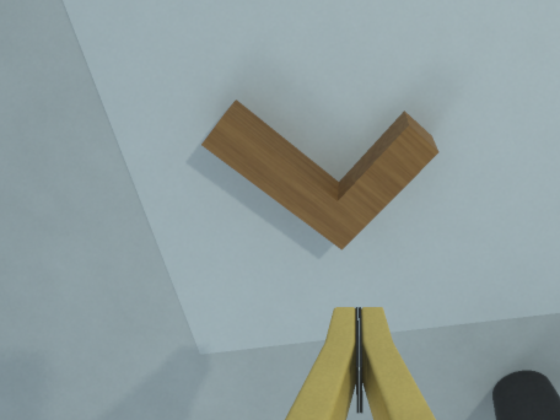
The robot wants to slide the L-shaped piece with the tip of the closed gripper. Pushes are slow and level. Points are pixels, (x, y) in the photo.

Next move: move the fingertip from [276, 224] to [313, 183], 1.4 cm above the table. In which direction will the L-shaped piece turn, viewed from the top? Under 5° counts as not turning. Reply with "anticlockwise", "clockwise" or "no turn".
no turn
